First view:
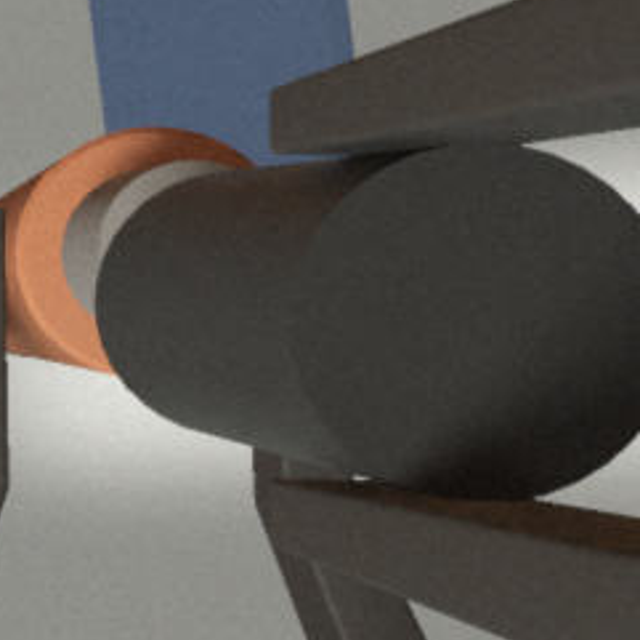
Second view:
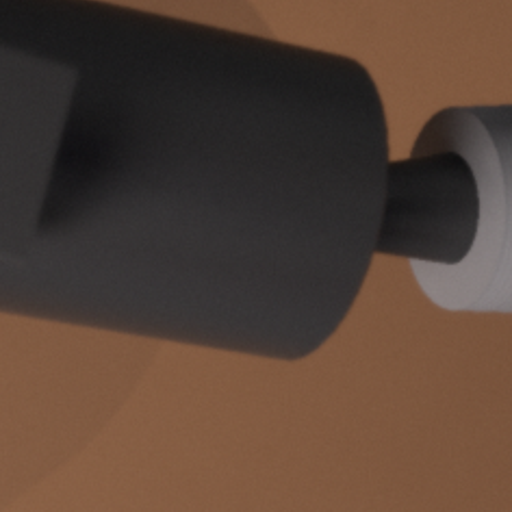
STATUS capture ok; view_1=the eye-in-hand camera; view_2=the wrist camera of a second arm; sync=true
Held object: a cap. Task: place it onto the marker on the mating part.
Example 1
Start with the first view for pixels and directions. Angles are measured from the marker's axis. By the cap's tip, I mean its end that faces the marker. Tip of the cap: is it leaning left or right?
Left.

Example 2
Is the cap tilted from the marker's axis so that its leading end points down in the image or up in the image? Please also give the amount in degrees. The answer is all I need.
Up, 2.4°

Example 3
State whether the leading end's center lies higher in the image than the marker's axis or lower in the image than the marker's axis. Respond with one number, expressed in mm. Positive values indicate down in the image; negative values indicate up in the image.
5

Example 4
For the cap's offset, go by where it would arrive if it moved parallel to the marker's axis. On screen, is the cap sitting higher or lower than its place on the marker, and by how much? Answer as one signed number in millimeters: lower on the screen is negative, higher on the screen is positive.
-5 mm
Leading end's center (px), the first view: (231, 303)
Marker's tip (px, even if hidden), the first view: (225, 240)
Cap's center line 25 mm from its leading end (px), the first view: (437, 319)
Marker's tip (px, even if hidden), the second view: (309, 208)
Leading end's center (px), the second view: (311, 208)
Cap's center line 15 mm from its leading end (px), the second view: (81, 163)
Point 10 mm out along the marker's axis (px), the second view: (163, 208)
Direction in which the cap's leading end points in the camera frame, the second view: [0.96, 0.18, 0.20]
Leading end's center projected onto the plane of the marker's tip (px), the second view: (338, 208)
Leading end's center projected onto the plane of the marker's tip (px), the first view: (225, 303)
